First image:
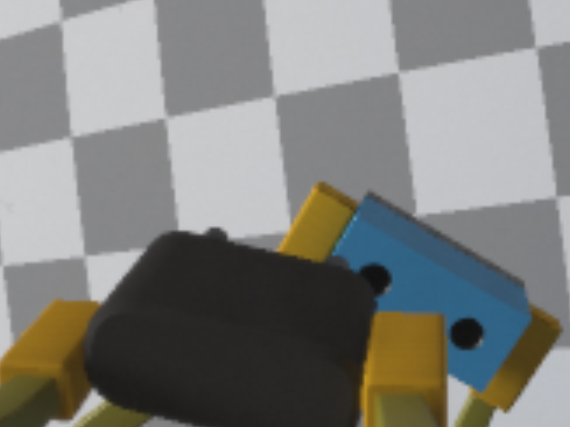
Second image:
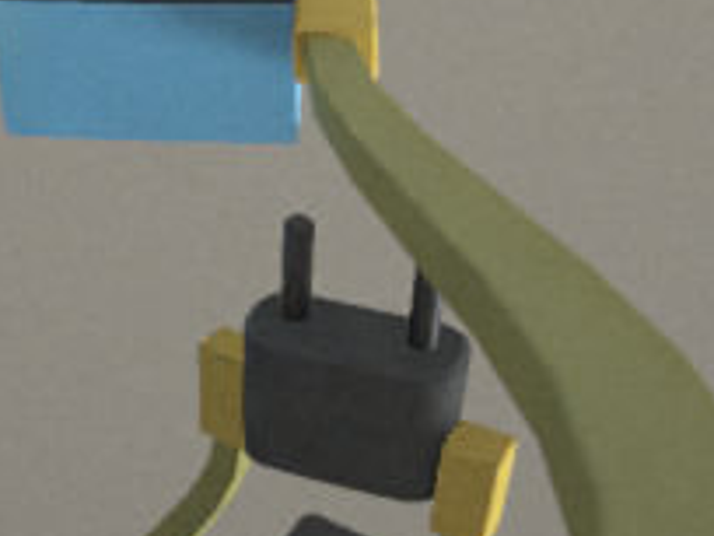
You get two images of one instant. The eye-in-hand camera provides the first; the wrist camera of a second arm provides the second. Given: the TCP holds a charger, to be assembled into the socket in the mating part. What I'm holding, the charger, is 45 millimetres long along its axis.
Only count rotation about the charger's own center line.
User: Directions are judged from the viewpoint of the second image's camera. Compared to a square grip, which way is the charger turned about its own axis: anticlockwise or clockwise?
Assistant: Anticlockwise
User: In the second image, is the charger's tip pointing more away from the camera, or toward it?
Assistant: Toward
